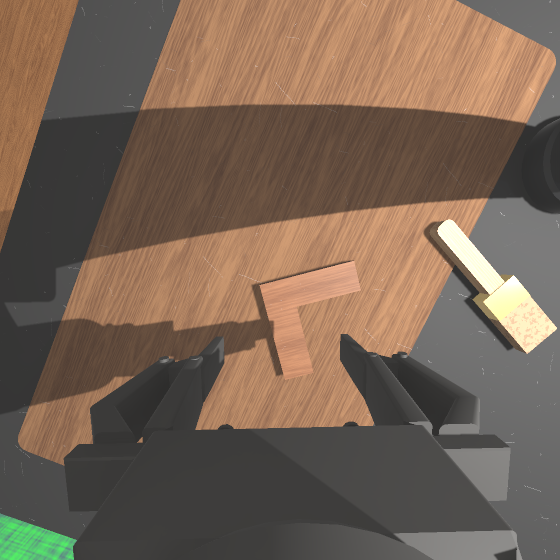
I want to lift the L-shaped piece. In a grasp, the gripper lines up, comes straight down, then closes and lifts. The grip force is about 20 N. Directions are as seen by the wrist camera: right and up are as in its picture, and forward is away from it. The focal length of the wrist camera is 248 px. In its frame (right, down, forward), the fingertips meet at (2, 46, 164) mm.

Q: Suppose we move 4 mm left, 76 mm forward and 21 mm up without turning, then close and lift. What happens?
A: A finger hits the L-shaped piece on the way in.
